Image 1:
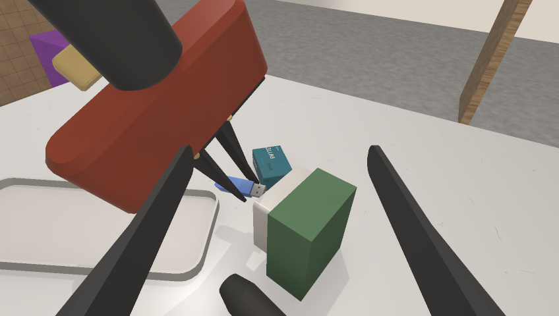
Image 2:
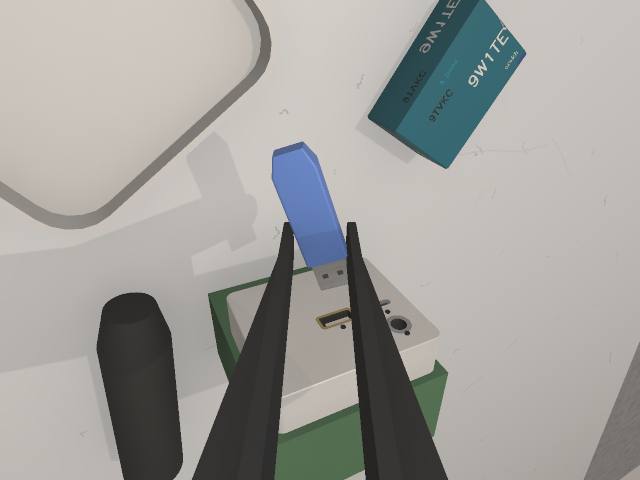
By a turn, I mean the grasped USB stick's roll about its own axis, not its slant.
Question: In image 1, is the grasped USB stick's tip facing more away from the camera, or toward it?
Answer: toward
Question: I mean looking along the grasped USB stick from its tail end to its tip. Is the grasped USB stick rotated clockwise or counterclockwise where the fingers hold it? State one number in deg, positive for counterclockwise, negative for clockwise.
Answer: 0
